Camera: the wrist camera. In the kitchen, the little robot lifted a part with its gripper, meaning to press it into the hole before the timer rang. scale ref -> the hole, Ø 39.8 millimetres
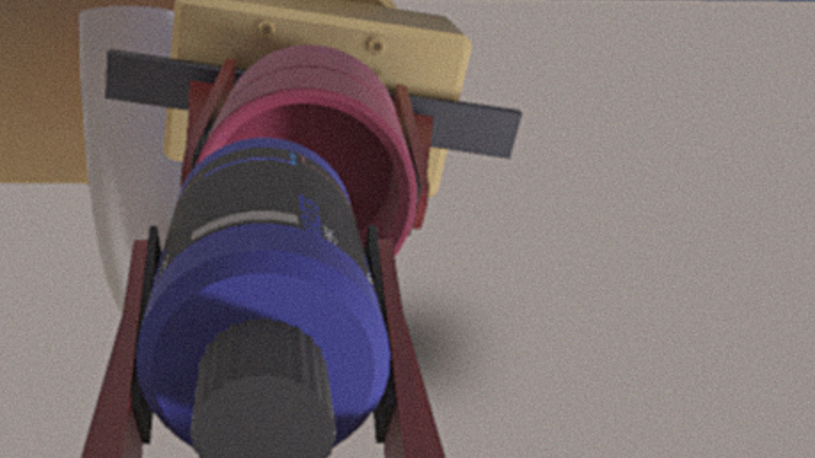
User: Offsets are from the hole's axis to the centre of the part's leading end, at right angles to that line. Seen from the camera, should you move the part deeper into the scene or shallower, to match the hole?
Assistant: Deeper

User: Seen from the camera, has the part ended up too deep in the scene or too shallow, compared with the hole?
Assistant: Too shallow

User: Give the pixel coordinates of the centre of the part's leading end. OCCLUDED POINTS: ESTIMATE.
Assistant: [262, 219]

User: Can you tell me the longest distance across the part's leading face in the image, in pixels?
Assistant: 151

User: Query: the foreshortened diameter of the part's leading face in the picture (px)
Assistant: 141

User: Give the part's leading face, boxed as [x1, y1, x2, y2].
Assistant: [187, 146, 338, 287]

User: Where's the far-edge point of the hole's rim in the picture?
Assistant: [289, 286]

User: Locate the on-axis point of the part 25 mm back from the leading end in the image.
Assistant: [263, 282]

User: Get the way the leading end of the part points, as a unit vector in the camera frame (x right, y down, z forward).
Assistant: [-0.01, -0.43, 0.90]

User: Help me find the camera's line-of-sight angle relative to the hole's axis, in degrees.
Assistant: 19

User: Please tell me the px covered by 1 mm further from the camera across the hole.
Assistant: 4.6

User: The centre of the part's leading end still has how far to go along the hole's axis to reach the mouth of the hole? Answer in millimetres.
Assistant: 26.5 mm

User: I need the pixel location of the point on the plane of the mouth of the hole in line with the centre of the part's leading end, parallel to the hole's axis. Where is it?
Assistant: [272, 173]
